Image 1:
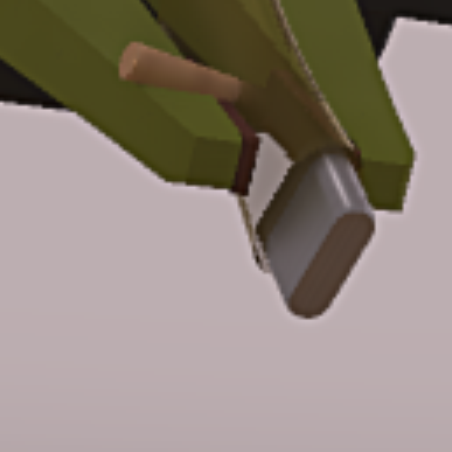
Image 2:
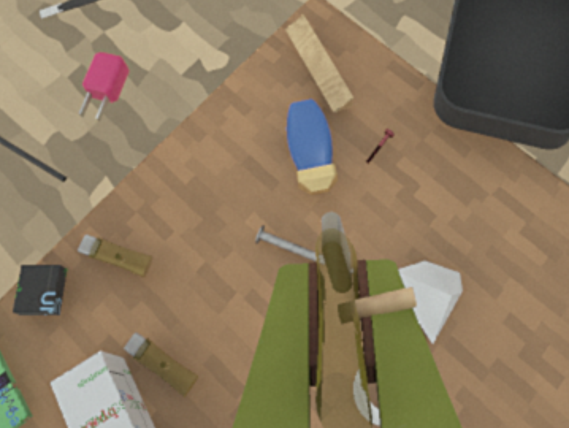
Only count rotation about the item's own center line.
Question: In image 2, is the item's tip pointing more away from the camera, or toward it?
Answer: Away
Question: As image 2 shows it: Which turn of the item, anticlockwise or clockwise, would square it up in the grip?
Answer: Clockwise
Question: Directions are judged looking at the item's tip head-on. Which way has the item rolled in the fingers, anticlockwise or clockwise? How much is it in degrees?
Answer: Clockwise, 12°
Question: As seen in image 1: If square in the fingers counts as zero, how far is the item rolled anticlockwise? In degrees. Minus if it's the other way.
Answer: -12
